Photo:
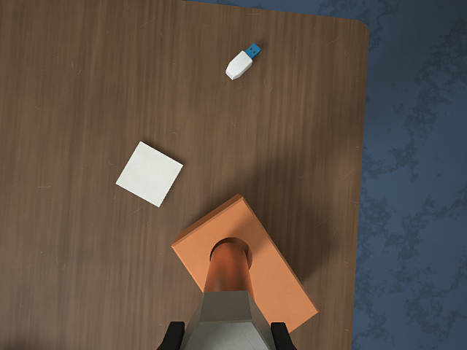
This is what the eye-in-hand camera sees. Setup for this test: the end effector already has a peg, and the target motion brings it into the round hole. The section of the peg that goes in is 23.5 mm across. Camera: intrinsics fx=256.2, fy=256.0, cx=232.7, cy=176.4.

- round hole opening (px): [231, 258]
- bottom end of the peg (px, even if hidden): [228, 259]
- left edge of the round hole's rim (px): [210, 262]
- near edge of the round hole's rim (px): [227, 237]
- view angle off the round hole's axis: 17°
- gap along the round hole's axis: 2 mm
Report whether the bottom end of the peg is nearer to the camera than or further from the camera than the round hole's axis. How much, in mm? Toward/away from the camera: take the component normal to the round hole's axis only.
0 mm
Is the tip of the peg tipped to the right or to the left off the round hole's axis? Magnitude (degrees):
3° right
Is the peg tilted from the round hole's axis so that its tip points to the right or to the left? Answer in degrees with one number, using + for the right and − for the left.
3
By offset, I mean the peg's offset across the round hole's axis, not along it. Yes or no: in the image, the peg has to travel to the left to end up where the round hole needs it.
No
